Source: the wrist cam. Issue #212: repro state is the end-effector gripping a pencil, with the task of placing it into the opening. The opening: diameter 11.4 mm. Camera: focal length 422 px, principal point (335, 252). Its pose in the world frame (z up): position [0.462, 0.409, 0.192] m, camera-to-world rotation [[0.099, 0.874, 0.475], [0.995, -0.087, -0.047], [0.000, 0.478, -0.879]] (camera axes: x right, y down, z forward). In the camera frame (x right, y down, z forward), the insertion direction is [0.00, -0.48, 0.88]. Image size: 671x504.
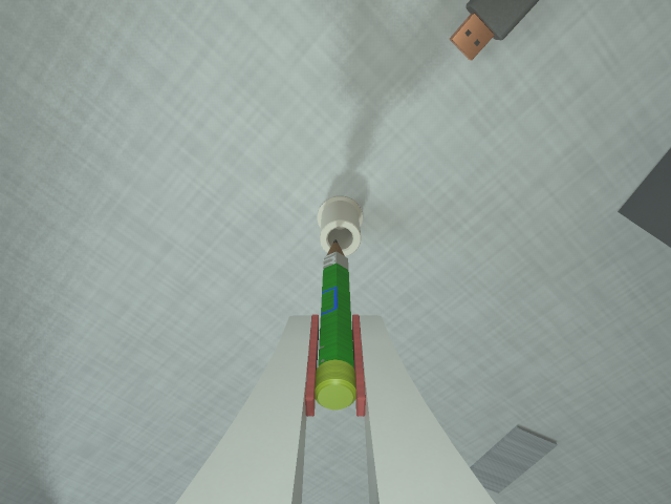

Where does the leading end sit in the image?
(335, 240)

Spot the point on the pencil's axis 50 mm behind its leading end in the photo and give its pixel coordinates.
(335, 310)

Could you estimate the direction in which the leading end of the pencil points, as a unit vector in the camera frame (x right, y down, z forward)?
[0.00, -0.48, 0.88]

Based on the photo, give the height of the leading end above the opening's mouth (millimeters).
5.8 mm

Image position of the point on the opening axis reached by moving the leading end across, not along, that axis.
(340, 245)

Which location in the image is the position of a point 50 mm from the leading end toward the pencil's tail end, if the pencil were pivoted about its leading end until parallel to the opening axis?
(335, 310)

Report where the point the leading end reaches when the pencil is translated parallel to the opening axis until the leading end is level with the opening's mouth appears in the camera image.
(335, 234)

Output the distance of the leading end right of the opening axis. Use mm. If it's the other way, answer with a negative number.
-2.2

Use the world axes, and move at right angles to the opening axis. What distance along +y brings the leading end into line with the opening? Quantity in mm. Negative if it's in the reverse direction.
2.0

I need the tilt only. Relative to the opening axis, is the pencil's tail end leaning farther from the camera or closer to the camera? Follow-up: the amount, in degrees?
0°

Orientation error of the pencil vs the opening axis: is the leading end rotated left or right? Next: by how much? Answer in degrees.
0°

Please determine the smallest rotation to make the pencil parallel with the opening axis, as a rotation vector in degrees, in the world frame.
[0, 0, 0]

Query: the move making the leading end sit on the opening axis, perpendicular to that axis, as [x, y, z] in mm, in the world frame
[2.4, 2.0, 0.0]

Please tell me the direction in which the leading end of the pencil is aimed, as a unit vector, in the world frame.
[0.00, 0.00, -1.00]

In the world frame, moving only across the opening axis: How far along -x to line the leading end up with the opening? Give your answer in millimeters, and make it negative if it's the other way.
-2.4

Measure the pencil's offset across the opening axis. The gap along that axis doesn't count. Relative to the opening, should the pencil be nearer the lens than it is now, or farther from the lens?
Farther
